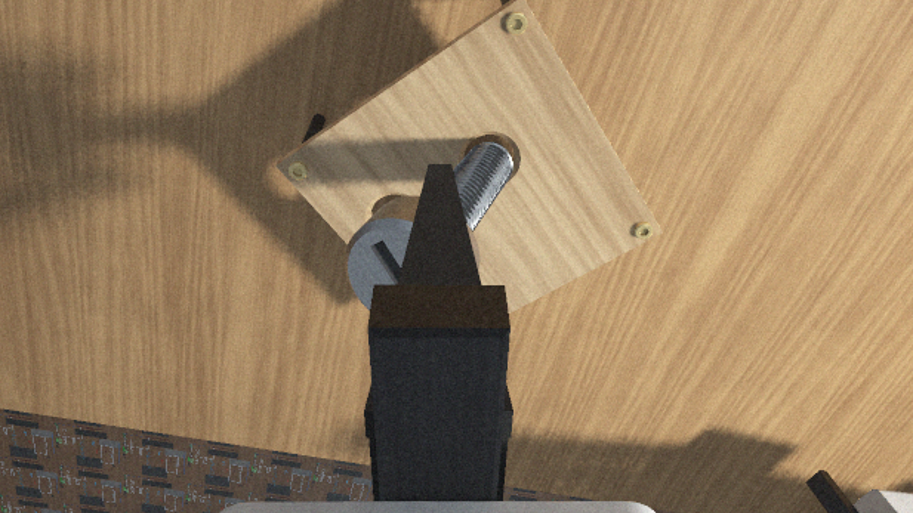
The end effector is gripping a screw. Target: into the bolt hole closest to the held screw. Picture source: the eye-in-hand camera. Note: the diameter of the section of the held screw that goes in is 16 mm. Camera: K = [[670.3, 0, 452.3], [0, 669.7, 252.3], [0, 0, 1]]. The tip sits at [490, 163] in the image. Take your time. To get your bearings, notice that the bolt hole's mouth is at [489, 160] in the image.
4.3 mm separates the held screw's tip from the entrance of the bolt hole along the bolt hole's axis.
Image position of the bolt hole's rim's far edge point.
[492, 182]
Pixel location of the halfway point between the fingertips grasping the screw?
[439, 233]
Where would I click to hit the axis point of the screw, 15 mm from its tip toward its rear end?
[477, 180]
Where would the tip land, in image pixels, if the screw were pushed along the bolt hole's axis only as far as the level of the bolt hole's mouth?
[490, 158]
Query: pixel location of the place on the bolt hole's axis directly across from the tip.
[490, 166]
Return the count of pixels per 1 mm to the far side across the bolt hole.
2.7
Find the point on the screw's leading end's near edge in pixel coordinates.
[488, 142]
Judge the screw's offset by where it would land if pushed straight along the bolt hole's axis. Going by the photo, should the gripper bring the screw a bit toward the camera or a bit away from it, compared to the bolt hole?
A bit away from the camera, 1 mm.
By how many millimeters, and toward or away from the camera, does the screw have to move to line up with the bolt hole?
1 mm away from the camera.
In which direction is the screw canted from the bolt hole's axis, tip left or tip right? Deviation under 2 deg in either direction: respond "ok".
Right
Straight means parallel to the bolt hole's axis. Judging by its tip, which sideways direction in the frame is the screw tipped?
Right
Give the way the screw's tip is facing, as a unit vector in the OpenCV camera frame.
[0.32, -0.46, 0.83]
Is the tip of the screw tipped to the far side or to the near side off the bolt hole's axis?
Far side
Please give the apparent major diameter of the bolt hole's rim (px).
51
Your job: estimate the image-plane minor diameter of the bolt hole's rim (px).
46
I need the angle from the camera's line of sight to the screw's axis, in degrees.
26
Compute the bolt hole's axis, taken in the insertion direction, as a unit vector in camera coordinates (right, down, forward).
[-0.01, -0.55, 0.84]
